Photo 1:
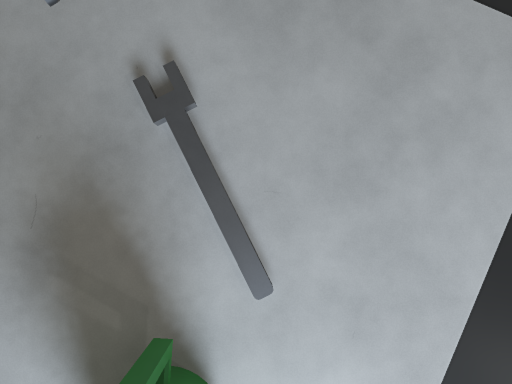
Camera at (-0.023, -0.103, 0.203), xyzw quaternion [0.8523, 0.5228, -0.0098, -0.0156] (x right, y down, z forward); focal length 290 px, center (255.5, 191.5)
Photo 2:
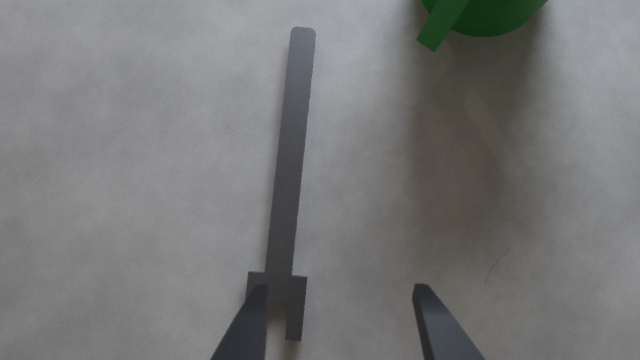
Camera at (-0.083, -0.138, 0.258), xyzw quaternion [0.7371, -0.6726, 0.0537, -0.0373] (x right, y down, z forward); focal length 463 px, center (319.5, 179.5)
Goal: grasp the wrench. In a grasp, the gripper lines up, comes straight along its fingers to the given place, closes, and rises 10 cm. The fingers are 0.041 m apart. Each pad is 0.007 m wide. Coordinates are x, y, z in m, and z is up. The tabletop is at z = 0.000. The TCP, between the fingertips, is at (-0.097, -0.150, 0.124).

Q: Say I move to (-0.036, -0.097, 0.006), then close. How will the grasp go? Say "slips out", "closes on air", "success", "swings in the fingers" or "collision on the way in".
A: collision on the way in
